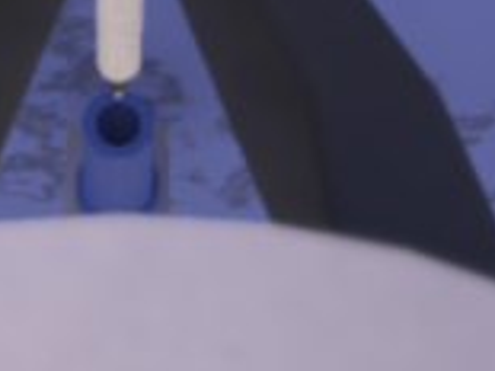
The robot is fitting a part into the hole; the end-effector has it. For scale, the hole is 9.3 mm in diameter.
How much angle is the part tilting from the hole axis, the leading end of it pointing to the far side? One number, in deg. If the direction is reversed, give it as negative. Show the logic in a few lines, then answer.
Leading end at (118, 95)
30 mm back along its center line: (119, 25)
If it were straight, that would be at (119, 25)
The difference has a component of 0.0 px to the near side
At about 5.27 px/mm, that's 0.0 / 5.27 = 0.0 mm
Its tail end leans asin(0.0 / 30) = 0° that way
=> 0
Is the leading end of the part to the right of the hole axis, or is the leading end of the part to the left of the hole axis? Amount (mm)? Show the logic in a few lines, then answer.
Leading end at (118, 95), hole at (118, 124)
Gap along the axis ≈ 16.8 mm
Pushed straight in, it lands at (117, 129)
Its miss has a component of 0.1 px left
Scale that way ≈ 4.97 px/mm
Offset = 0.1 / 4.97 = 0.0 mm
=> 0.0 mm
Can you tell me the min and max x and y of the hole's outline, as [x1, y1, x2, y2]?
[95, 102, 141, 146]
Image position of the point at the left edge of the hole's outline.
(95, 124)
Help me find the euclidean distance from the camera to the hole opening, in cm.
29.3 cm
